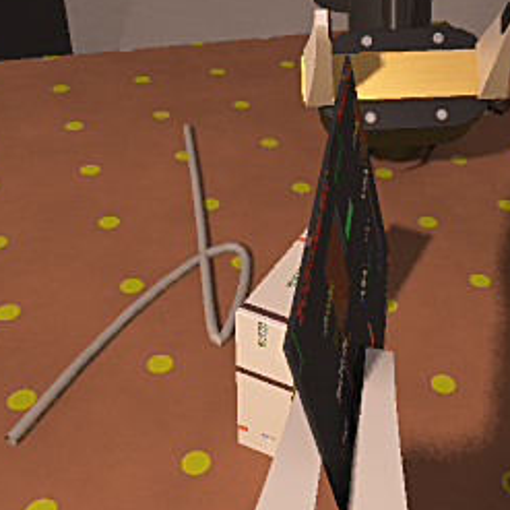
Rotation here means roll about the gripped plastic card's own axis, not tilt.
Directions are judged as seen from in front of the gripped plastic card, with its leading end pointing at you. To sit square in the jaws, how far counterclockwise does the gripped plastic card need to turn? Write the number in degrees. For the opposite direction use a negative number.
17

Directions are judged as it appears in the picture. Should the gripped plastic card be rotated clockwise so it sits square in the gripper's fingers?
yes

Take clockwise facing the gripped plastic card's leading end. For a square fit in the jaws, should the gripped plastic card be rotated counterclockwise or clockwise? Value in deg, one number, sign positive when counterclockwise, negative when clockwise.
17

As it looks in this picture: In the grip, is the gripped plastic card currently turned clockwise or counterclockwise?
counterclockwise
